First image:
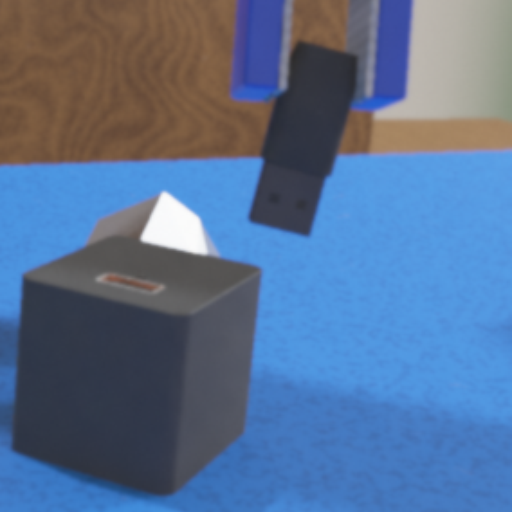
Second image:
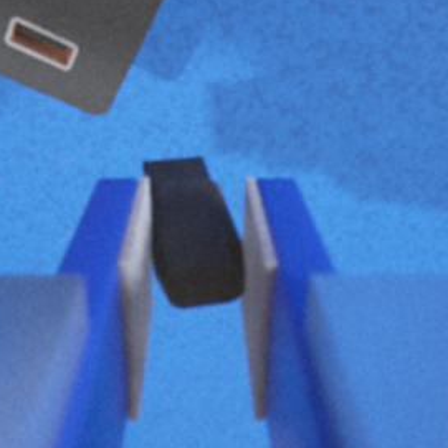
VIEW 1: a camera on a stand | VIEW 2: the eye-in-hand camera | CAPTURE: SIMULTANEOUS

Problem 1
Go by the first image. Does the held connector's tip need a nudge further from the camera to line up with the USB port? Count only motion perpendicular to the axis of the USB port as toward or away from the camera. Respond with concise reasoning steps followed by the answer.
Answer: The first image: leading end at (278, 228), USB port at (130, 283)
The second image: leading end at (172, 167), USB port at (41, 44)
Let g be the gap along the axis, d the offset away from the first image's camera, and s the offset to the right in the first image
s ≈ 28.0 mm
In the first image it looks 12.6 mm out along the axis: 0.95 g + 0.3 d - 0.02 s = 12.6
In the second image it looks 8.1 mm out along the axis: 0.46 g - 0.77 d - 0.43 s = 8.1
Solving: g = 18.6 mm, d = -15.0 mm
Answer: yes
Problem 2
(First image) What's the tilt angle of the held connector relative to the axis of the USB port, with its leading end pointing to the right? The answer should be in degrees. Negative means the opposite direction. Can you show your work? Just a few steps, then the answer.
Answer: Leading end at (278, 228)
30 mm back along its center line: (320, 75)
If it were straight, that would be at (295, 72)
The difference has a component of 26.0 px to the right
At about 5.37 px/mm, that's 26.0 / 5.37 = 4.8 mm
Its rear end leans asin(4.8 / 30) = 9° that way, so its leading end points to the left
Answer: -9
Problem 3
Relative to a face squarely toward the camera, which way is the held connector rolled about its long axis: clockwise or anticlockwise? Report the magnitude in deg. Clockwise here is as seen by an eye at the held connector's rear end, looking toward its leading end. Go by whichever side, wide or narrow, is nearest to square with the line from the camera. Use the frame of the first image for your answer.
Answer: anticlockwise, 10°
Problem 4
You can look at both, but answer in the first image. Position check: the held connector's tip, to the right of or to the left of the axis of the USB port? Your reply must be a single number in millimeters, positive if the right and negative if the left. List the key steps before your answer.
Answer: Leading end at (278, 228), USB port at (130, 283)
Gap along the axis ≈ 18.6 mm
Pushed straight in, it lands at (267, 320)
Its miss has a component of 140.5 px to the right
Scale that way ≈ 5.01 px/mm
Offset = 140.5 / 5.01 = 28.0 mm
Answer: 28.0
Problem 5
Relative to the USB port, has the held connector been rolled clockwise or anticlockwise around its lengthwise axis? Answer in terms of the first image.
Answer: anticlockwise
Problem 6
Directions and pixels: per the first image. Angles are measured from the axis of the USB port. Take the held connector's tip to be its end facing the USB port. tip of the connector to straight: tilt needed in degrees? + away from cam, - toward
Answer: +7°
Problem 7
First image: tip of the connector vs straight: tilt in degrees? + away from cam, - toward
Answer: -7°
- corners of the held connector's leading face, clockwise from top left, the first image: (246, 219), (306, 234), (310, 238), (249, 222)
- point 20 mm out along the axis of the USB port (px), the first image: (138, 189)
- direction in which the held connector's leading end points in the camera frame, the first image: [-0.26, 0.96, 0.12]
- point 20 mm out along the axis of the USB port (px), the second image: (16, 91)
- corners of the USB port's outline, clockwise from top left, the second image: (15, 20), (74, 48), (66, 67), (8, 40)
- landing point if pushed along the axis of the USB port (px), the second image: (175, 118)
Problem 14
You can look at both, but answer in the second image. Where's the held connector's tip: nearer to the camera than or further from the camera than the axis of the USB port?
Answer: further
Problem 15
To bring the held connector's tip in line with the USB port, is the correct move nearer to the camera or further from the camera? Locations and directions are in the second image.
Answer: nearer
